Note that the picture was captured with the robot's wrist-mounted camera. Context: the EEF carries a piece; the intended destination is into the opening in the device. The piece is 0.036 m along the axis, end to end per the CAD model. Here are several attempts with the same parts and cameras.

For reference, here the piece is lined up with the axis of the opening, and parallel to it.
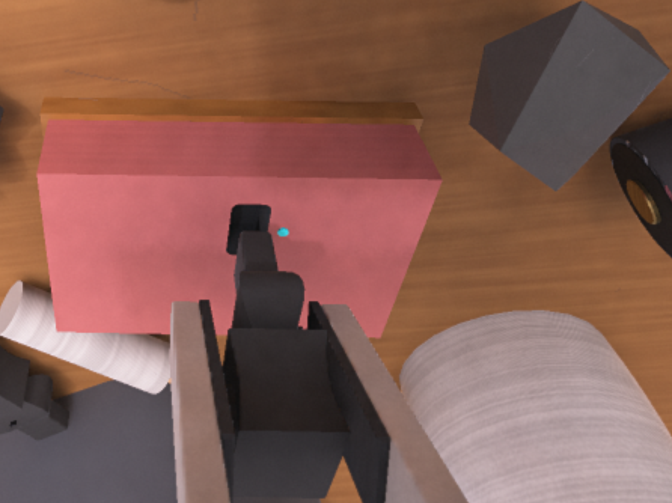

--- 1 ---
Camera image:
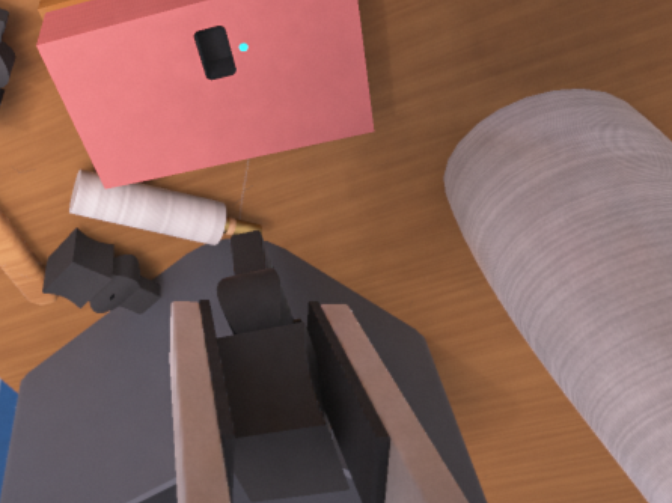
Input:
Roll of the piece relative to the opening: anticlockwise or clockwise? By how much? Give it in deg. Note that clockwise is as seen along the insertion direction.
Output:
Anticlockwise, 2 degrees
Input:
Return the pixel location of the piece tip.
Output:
(252, 253)
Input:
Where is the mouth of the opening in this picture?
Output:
(215, 53)

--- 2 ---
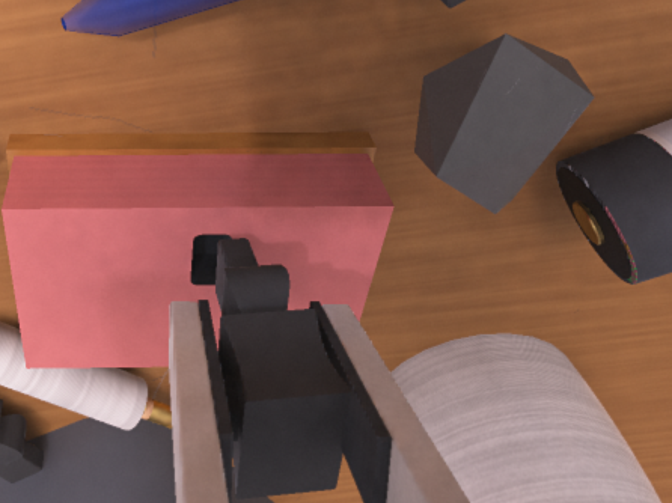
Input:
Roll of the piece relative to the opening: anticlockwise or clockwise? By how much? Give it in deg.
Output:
0 degrees
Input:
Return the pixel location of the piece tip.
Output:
(231, 264)
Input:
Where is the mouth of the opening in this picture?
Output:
(210, 260)

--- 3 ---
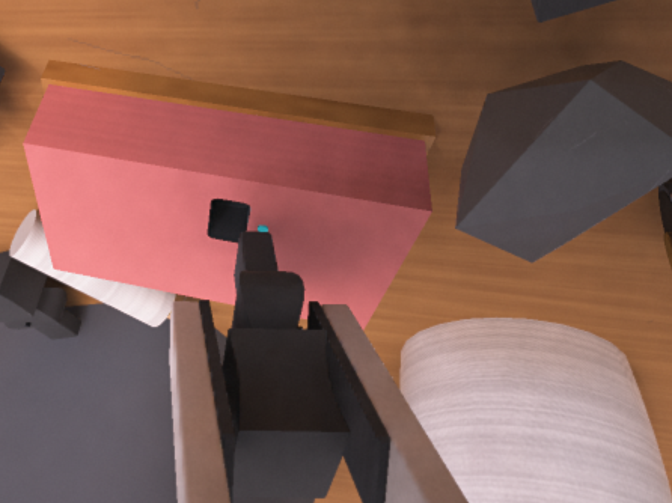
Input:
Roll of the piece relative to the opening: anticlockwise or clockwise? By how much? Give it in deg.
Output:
0 degrees
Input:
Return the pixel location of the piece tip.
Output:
(251, 253)
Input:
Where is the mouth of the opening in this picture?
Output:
(228, 221)

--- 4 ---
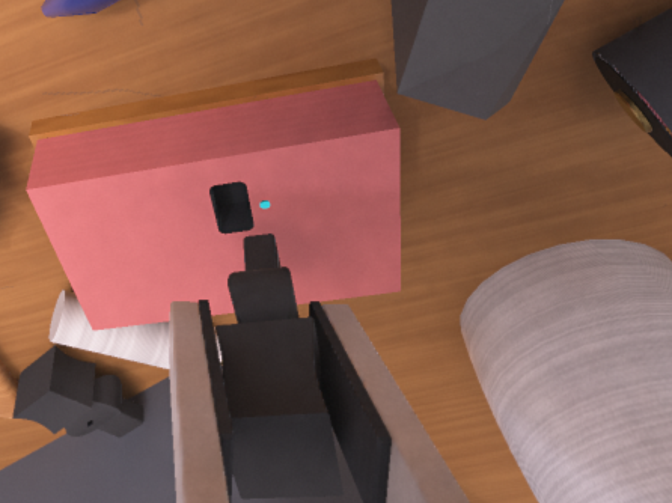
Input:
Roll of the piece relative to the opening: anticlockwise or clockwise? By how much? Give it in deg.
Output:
Anticlockwise, 1 degree
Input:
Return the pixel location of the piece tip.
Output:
(263, 258)
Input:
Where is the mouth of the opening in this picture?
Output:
(232, 208)
